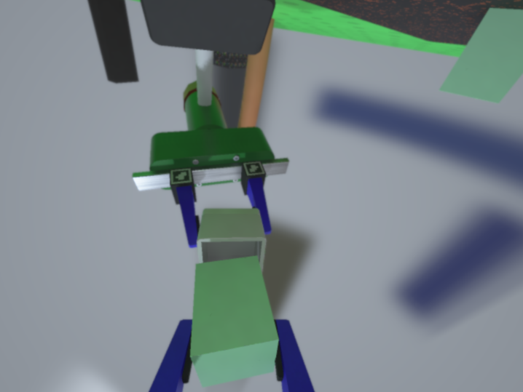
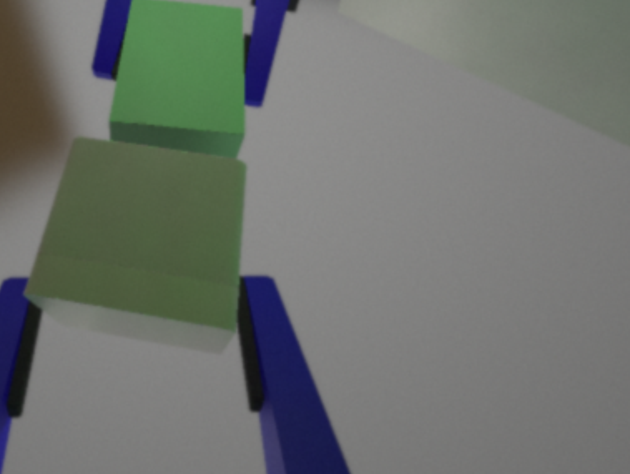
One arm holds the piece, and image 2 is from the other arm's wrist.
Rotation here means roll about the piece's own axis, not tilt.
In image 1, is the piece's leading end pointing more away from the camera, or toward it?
away
